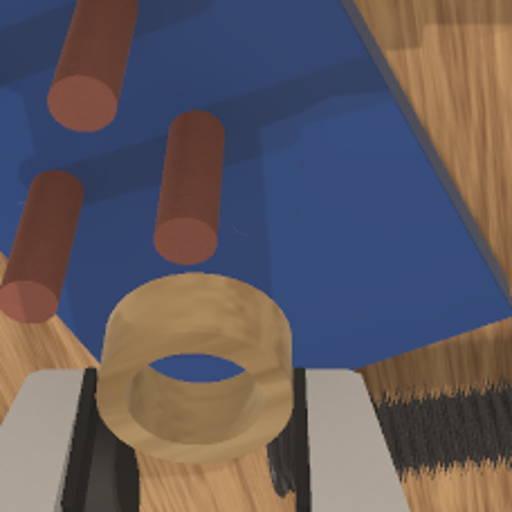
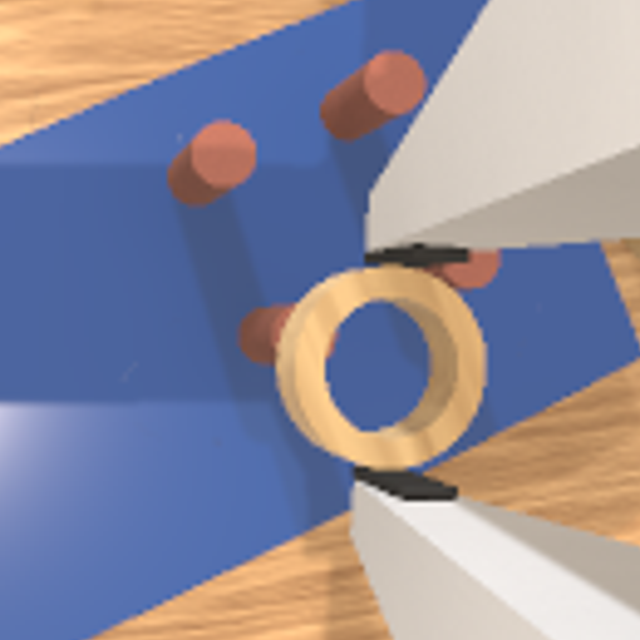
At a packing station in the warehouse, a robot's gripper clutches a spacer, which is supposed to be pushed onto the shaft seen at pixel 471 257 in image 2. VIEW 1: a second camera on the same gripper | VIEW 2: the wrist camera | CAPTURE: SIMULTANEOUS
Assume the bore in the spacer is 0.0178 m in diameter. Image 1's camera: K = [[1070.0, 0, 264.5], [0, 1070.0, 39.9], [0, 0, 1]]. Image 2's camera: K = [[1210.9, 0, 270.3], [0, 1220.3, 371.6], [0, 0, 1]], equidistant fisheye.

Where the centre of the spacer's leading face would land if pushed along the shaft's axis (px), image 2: (325, 361)
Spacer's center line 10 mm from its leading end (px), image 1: (194, 398)
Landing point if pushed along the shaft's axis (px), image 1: (208, 225)
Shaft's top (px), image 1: (82, 104)
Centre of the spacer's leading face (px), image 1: (198, 339)
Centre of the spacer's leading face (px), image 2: (368, 365)
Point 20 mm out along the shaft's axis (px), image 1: (58, 196)
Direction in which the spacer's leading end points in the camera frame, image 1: [0.00, -0.53, 0.85]
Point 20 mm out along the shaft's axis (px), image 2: (522, 248)
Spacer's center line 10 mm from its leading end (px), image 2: (392, 367)
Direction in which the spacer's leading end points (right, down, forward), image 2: [-0.22, -0.04, 0.98]
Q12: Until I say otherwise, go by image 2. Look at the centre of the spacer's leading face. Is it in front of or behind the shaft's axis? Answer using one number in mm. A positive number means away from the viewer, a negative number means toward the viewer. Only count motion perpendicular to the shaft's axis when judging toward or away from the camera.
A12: -25.0
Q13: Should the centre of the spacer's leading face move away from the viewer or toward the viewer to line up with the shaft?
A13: Away
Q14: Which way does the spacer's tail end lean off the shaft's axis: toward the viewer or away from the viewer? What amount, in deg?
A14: 0°
